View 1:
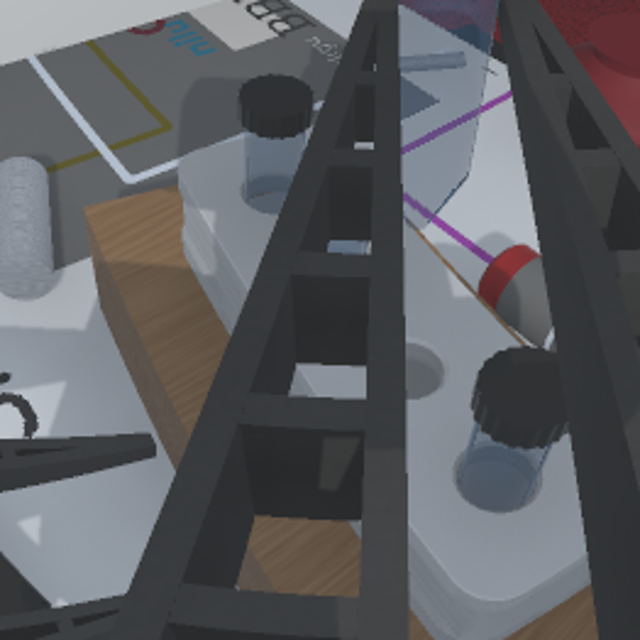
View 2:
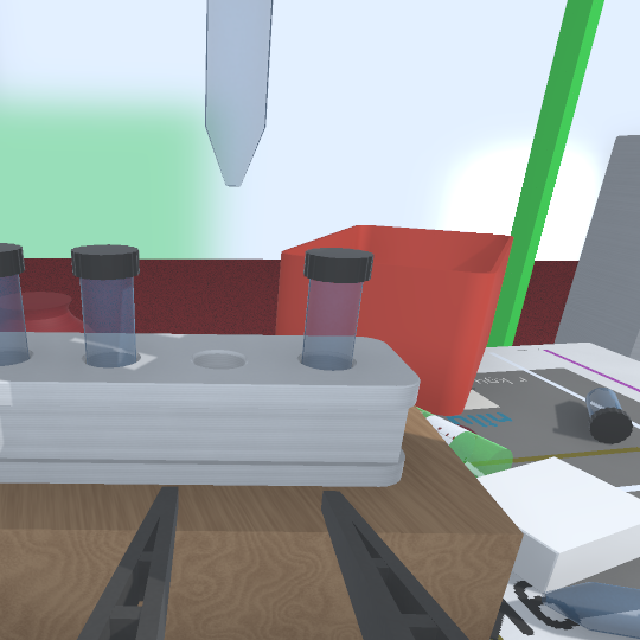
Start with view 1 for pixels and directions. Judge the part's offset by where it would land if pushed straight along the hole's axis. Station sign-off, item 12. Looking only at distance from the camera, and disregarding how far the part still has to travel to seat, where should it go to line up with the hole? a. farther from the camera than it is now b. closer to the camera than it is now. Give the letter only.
a
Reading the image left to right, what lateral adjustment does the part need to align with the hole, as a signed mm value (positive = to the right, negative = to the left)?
+2.6 mm
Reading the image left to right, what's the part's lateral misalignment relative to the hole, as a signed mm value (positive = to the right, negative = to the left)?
-2.6 mm
